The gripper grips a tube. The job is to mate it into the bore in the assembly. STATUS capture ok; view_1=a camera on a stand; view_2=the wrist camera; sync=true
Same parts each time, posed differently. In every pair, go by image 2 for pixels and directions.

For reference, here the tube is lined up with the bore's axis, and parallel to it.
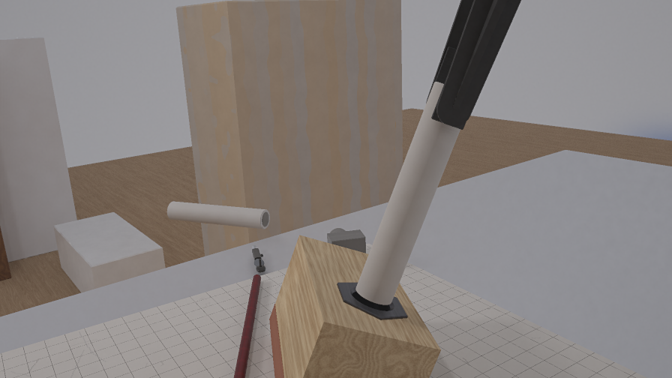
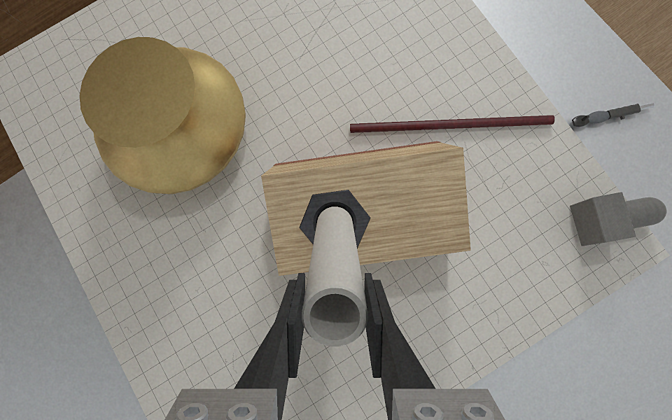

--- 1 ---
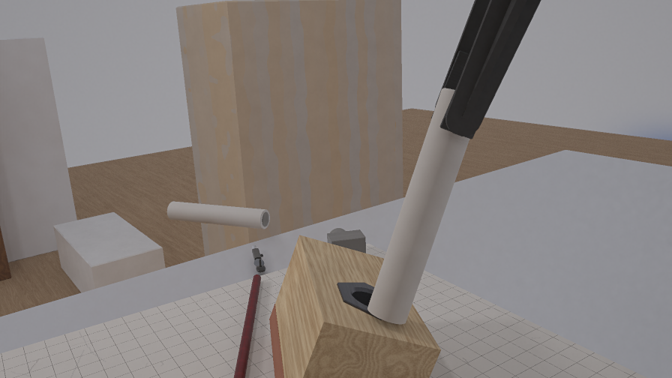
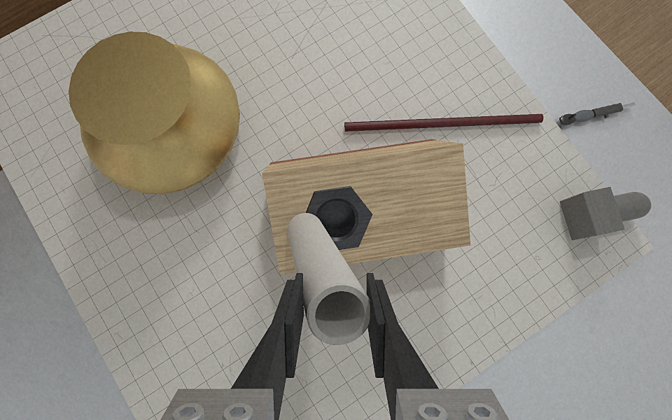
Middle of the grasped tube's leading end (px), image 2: (305, 230)
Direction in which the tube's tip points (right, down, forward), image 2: [-0.16, -0.18, 0.97]
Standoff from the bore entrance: 1.1 mm
